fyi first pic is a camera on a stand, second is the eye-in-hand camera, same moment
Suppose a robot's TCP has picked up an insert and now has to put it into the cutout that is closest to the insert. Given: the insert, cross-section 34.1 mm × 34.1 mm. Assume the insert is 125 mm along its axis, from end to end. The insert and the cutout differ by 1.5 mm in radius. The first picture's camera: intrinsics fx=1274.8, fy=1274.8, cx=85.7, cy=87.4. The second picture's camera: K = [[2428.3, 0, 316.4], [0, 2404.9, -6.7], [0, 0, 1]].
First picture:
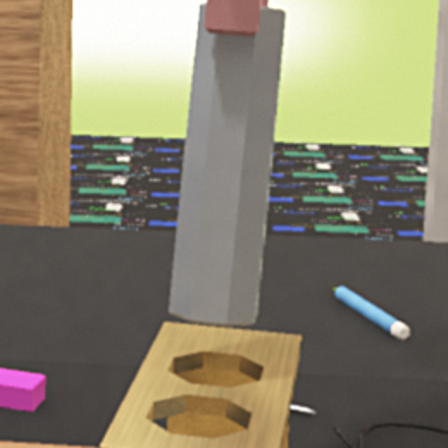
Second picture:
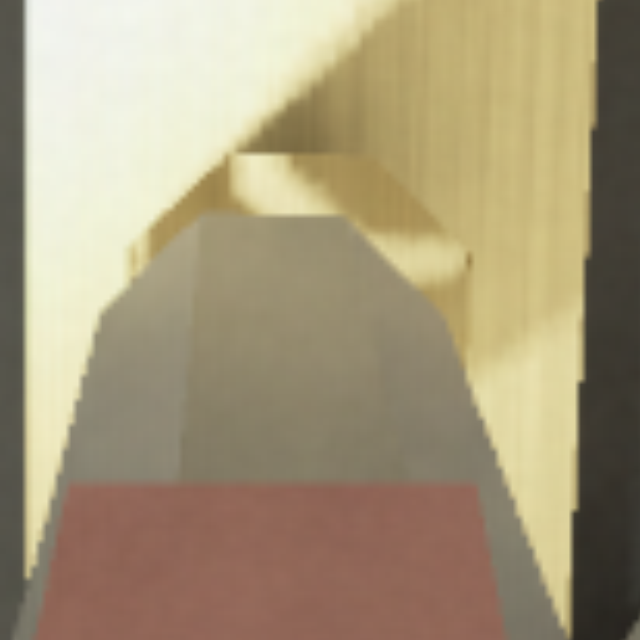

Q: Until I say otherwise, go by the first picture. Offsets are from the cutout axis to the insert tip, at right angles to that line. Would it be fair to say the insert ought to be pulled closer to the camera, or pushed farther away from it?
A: pulled

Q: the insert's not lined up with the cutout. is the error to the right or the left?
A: to the left

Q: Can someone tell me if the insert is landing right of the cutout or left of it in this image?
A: It's landing left of it.

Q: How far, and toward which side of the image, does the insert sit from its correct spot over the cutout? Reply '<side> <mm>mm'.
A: left 2.1mm

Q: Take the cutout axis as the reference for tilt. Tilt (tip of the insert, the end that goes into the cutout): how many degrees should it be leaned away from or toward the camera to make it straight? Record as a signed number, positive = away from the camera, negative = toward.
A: 7°

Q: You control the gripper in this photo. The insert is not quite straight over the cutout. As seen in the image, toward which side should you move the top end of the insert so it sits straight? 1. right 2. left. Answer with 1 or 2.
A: 2

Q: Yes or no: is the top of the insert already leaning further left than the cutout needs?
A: no
